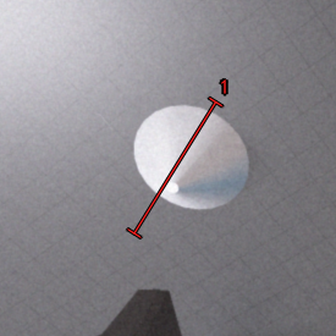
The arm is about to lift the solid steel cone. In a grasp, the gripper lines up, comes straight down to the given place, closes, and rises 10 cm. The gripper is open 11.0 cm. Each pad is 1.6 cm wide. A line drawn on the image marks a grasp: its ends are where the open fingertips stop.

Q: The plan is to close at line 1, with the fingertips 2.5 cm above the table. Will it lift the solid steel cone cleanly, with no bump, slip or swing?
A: No.
